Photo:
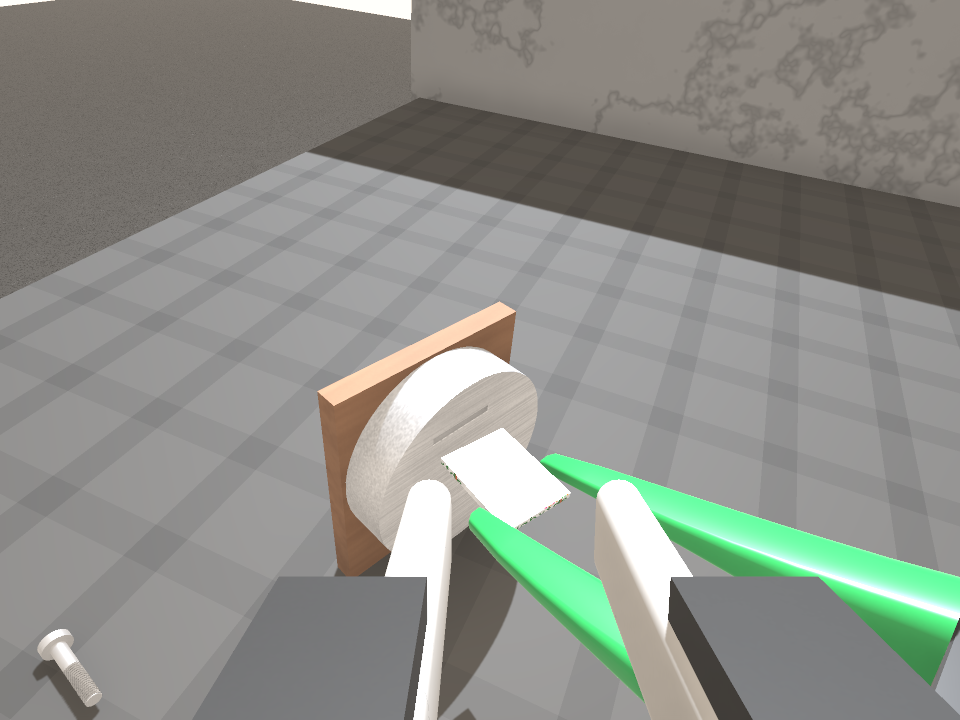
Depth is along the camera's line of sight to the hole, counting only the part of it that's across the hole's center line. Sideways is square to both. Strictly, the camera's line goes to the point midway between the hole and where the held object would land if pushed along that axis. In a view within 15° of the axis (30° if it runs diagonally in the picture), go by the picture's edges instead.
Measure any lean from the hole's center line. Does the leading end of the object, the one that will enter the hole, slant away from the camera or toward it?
away
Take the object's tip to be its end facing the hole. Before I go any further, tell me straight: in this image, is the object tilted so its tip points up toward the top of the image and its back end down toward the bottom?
Yes
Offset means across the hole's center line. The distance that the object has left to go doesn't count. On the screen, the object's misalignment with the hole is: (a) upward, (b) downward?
(b) downward
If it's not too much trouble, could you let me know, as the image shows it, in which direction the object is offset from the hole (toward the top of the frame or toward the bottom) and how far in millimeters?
Toward the bottom of the frame, 3 mm
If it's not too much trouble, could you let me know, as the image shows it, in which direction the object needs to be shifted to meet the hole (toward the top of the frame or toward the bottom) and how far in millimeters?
Toward the top of the frame, 3 mm
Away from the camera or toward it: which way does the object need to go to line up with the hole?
away
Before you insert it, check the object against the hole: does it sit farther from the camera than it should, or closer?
Closer
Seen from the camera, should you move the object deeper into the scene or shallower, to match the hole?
Deeper
